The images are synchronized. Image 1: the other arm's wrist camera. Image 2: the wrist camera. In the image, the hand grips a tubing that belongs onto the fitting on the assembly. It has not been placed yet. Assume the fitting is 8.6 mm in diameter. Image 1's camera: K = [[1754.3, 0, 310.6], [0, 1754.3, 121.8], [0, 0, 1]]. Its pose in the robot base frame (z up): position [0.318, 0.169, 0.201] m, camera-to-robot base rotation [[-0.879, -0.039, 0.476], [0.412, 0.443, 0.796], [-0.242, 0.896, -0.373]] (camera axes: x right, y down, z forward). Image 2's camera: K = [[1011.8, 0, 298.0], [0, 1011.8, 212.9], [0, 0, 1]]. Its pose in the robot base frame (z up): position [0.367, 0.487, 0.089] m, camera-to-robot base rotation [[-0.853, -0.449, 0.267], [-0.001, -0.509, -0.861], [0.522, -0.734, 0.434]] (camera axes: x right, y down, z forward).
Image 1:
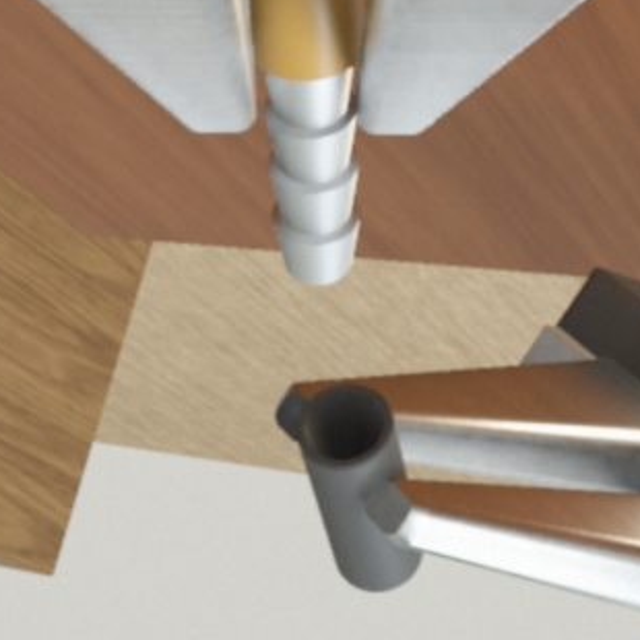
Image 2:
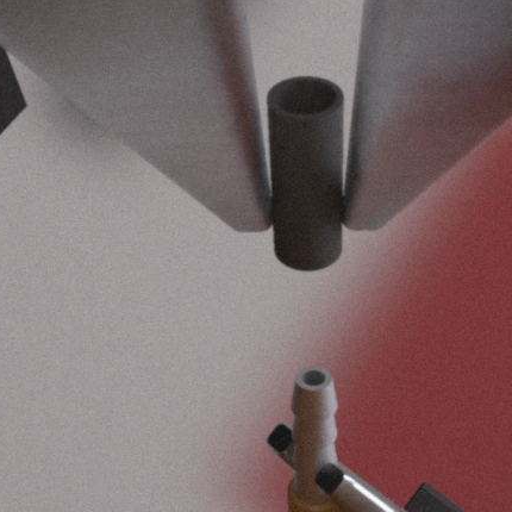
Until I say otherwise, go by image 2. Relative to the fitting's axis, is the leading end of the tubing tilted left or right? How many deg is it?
0 deg
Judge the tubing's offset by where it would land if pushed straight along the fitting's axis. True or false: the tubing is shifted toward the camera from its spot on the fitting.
True
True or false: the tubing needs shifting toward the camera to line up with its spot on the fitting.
False
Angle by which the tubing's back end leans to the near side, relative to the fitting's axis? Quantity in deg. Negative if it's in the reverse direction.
9
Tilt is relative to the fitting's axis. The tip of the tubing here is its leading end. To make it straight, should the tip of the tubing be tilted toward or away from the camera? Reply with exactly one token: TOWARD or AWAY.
TOWARD
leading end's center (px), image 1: (344, 425)
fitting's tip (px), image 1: (318, 259)
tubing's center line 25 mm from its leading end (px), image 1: (373, 532)
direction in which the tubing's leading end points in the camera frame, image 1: [-0.16, -0.65, -0.74]
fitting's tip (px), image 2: (313, 378)
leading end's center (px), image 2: (308, 249)
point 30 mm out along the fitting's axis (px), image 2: (312, 238)
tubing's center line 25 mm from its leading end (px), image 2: (305, 123)
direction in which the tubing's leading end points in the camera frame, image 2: [0.02, 0.77, 0.64]
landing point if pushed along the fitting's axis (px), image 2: (310, 388)
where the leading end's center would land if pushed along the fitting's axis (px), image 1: (336, 241)
